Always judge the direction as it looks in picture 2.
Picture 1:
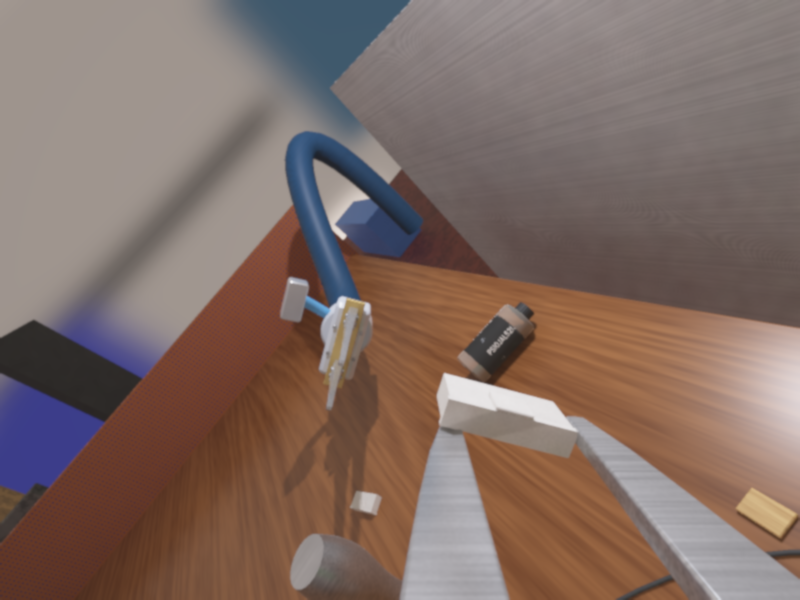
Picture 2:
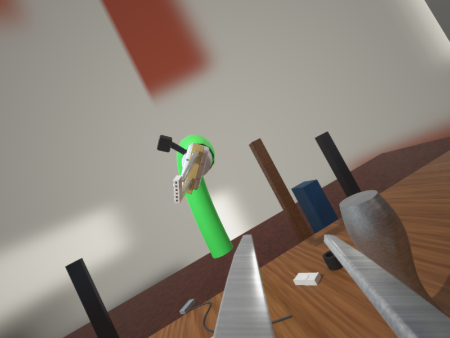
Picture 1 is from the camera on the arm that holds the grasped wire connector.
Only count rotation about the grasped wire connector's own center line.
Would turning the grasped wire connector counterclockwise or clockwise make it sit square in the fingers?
clockwise
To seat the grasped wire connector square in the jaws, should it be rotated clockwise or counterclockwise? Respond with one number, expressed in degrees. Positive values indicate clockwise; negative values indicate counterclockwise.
+16
